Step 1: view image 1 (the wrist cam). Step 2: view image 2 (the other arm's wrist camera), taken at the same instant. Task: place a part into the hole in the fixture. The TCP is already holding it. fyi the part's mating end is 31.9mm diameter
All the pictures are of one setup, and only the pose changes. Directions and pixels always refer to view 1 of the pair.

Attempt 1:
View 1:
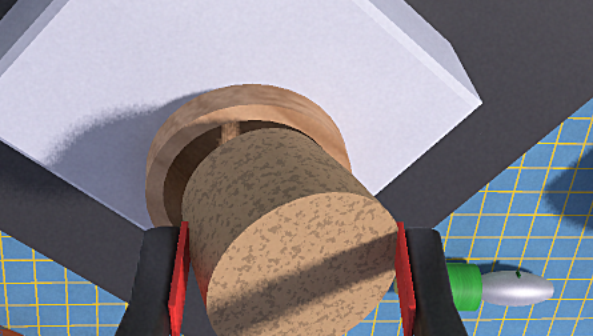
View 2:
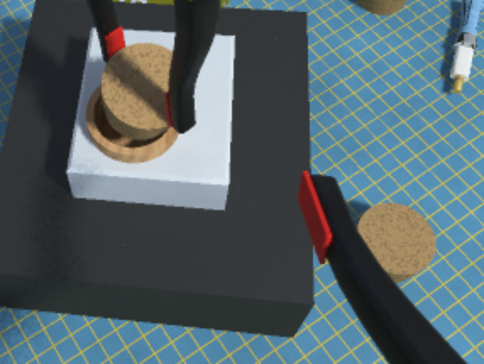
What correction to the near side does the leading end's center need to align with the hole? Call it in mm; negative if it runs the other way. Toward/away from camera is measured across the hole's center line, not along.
-2.4
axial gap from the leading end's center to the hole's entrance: 3.9 mm

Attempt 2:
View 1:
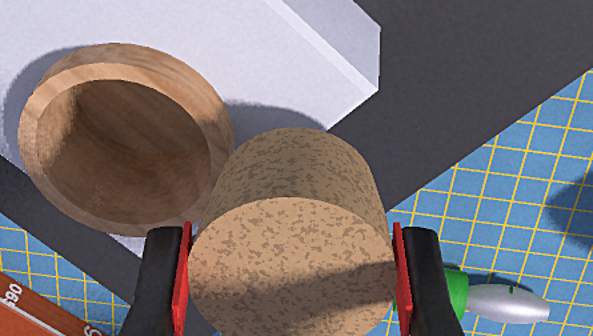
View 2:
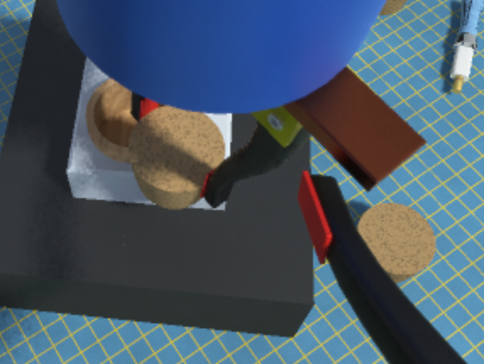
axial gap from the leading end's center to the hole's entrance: 0.9 mm

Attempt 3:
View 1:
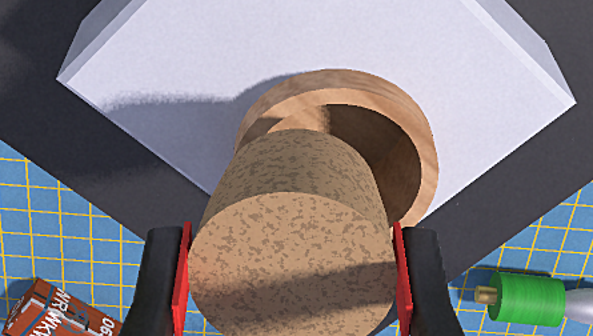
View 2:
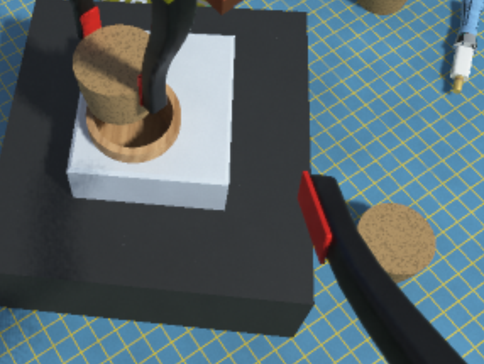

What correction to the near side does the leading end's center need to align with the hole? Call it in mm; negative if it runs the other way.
0.1
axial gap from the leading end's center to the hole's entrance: 4.8 mm
